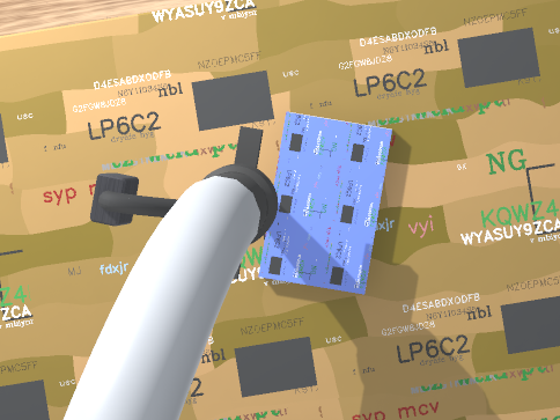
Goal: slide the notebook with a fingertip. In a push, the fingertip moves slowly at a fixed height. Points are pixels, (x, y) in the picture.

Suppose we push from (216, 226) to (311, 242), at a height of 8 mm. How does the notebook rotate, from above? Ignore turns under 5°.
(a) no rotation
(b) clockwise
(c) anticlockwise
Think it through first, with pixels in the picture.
In the picture, it goes mostly right.
The center of mass is at (325, 202).
The push's line passes below the center of mass.
Pushing right, below the center of mass, turns it counterclockwise.
Answer: c
